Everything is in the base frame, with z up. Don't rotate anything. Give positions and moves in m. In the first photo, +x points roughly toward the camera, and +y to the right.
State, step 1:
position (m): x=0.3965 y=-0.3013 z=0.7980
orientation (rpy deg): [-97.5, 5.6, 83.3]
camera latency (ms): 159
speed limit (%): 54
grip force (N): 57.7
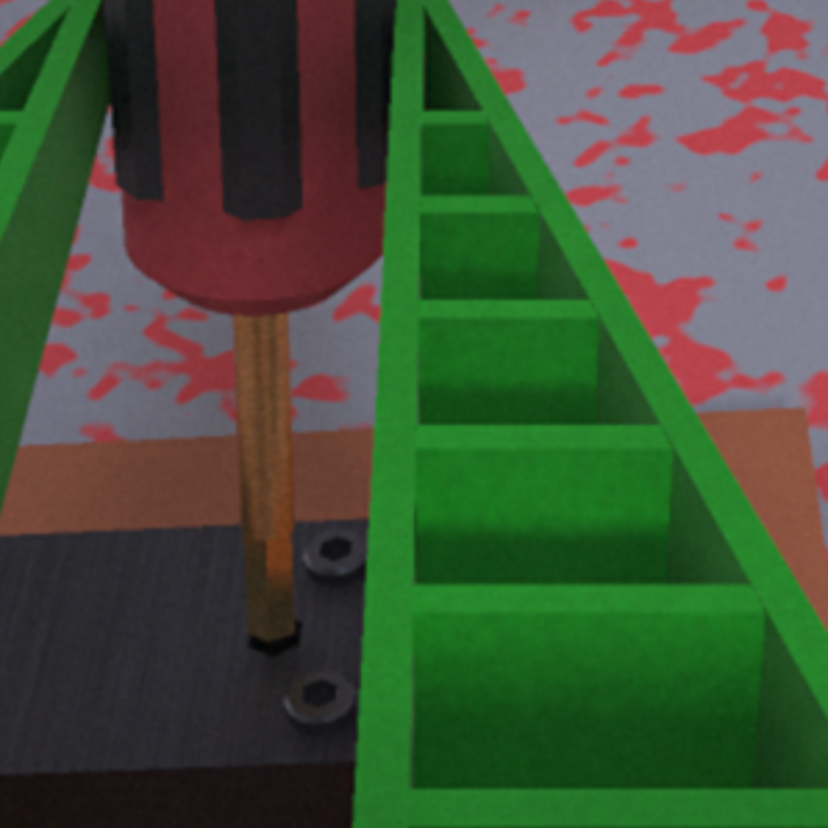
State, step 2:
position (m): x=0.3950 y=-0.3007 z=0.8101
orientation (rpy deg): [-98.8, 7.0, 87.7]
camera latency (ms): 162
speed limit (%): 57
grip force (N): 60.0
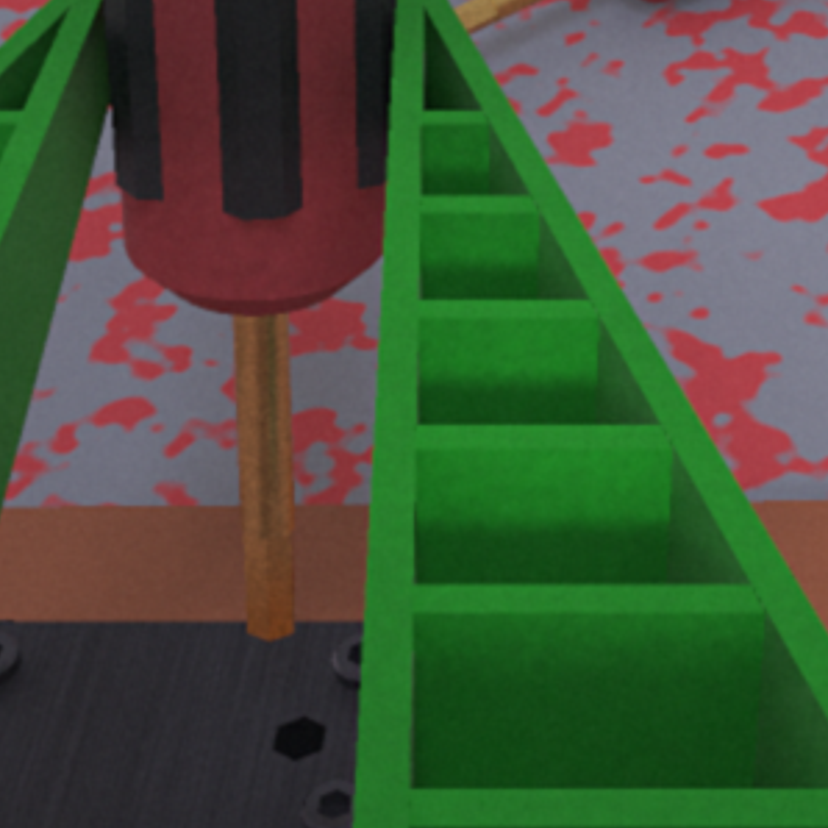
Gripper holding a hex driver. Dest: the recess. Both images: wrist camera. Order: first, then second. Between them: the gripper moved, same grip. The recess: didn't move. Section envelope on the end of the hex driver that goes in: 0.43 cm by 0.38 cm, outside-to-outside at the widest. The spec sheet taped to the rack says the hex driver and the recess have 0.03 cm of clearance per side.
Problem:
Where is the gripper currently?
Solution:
x=0.3950 y=-0.3007 z=0.8101
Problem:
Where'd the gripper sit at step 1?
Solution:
x=0.3965 y=-0.3013 z=0.7980
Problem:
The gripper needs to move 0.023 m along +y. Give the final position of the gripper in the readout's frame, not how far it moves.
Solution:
x=0.3950 y=-0.2777 z=0.8101
